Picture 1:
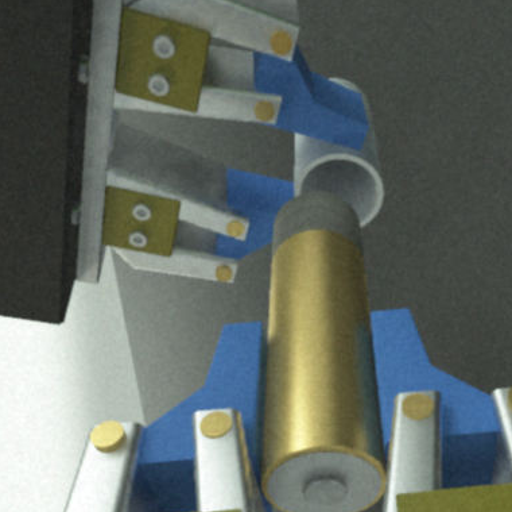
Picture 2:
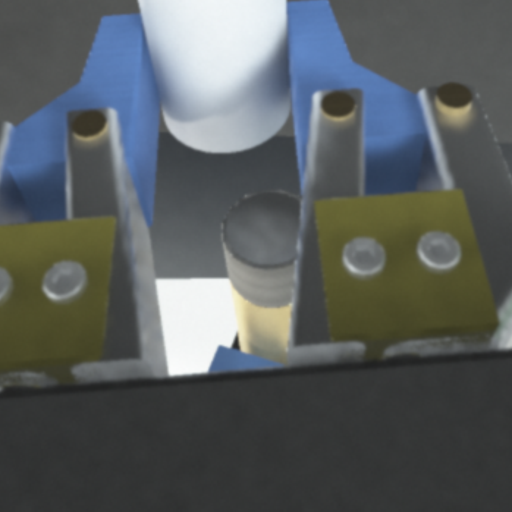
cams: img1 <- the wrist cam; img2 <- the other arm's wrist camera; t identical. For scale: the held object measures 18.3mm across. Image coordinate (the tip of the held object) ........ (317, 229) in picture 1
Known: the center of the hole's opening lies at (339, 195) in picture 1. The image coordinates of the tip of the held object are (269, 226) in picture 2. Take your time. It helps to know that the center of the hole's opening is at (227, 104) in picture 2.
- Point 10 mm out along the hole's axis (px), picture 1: (340, 217)
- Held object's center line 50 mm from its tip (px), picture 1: (322, 408)
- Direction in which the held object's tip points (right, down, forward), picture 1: [-0.08, -0.71, 0.70]
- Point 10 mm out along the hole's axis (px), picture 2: (232, 143)
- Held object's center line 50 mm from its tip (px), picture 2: (281, 352)
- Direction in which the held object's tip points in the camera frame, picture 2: [-0.05, -0.73, -0.68]
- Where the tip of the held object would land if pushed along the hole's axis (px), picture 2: (261, 134)
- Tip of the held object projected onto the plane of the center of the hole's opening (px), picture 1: (315, 167)

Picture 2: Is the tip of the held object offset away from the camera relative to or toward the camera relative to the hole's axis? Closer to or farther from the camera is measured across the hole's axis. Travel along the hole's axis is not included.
Toward

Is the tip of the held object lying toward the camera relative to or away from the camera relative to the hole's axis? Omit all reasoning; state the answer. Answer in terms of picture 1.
Toward

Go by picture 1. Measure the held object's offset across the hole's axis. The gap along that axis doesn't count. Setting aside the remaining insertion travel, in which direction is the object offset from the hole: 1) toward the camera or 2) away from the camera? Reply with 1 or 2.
1
